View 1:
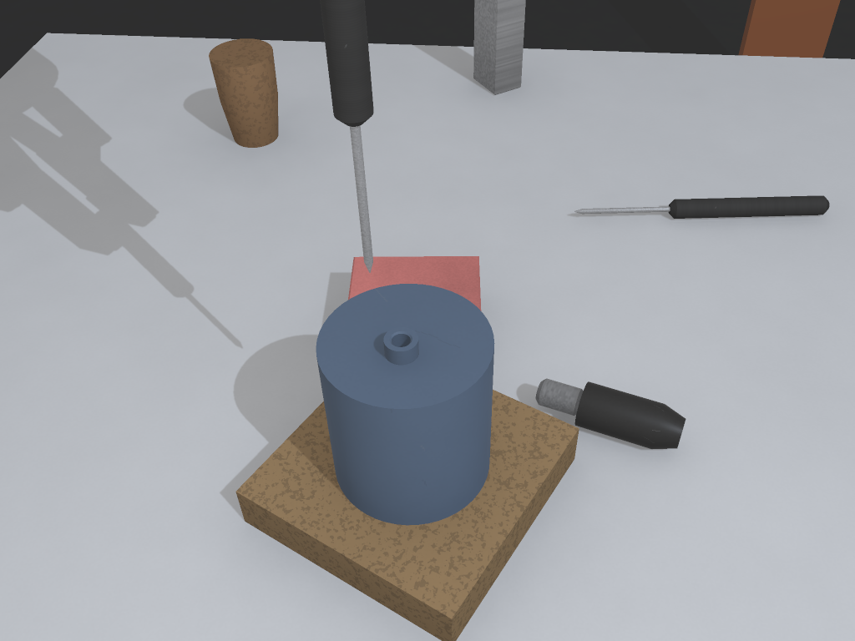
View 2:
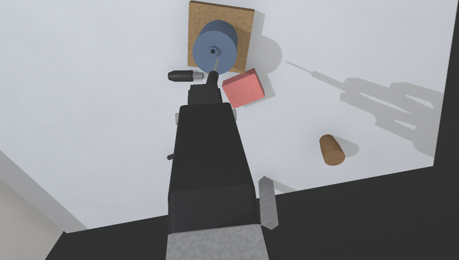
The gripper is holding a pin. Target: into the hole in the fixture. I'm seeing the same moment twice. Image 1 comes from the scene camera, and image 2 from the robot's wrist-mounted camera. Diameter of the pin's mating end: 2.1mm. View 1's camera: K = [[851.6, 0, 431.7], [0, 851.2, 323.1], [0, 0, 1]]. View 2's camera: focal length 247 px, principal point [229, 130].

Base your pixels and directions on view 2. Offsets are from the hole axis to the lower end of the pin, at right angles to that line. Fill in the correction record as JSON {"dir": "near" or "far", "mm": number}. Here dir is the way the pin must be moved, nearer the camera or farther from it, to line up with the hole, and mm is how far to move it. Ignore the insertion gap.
{"dir": "far", "mm": 2.5}
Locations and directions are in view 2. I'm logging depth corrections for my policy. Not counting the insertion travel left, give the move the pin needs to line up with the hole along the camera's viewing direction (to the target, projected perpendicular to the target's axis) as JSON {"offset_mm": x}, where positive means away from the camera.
{"offset_mm": 2.5}
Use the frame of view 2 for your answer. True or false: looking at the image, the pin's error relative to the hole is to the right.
True
